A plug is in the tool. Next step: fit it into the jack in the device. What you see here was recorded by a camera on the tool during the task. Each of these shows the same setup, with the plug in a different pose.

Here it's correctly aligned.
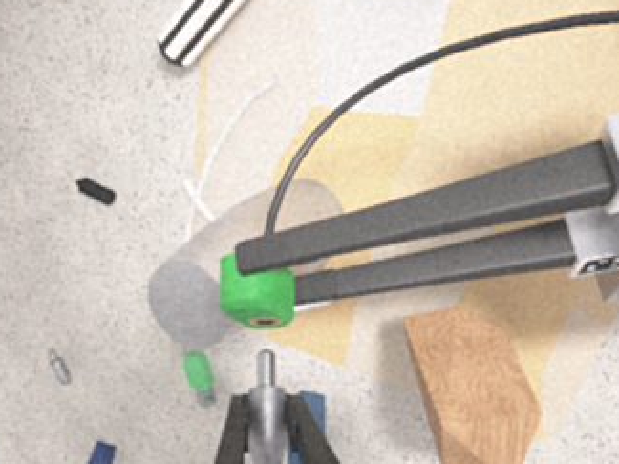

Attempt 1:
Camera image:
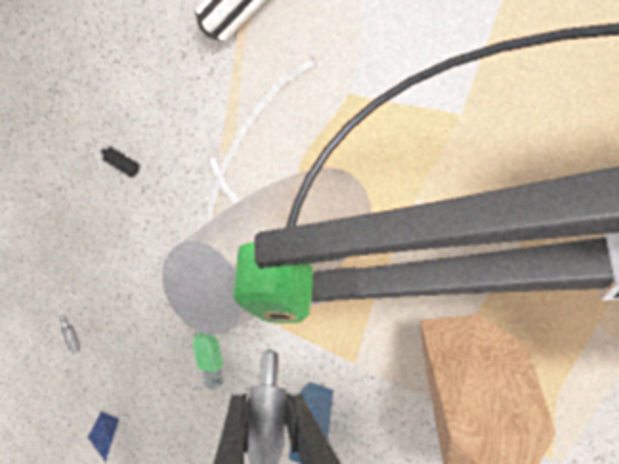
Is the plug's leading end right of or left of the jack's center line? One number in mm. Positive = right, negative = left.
-1.9

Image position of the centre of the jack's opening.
(279, 316)

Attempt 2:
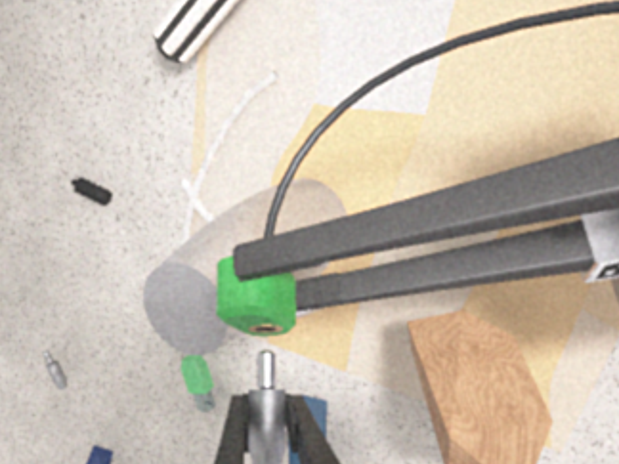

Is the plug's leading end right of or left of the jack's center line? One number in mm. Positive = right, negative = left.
+0.2

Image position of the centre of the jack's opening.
(265, 329)

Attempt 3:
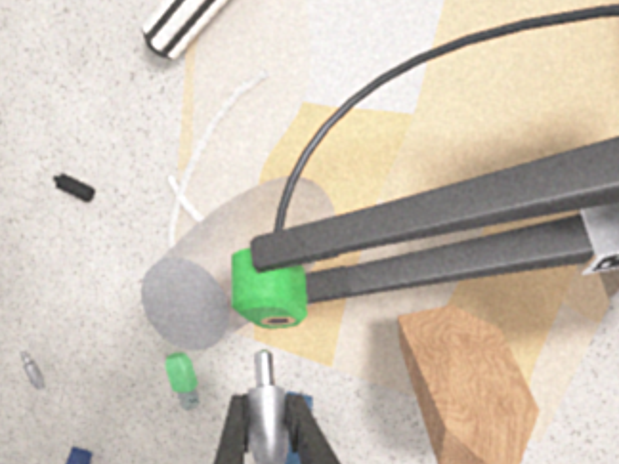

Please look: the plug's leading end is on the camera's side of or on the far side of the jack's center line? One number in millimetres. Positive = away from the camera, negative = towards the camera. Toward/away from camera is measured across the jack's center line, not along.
+7.2

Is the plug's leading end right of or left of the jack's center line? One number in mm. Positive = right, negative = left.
-4.6

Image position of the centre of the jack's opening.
(278, 321)

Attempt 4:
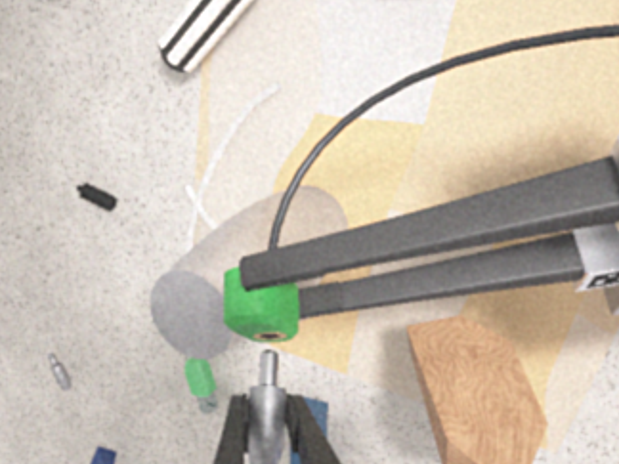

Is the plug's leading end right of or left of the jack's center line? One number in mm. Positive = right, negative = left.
-0.1

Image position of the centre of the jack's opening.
(270, 336)

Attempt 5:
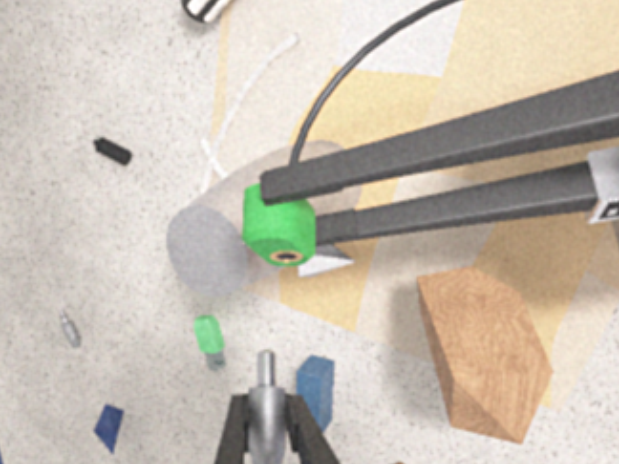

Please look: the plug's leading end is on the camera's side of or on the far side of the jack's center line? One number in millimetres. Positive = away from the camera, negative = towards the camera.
+2.7

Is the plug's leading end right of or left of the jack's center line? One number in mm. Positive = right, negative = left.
-5.5

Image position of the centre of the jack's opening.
(286, 256)
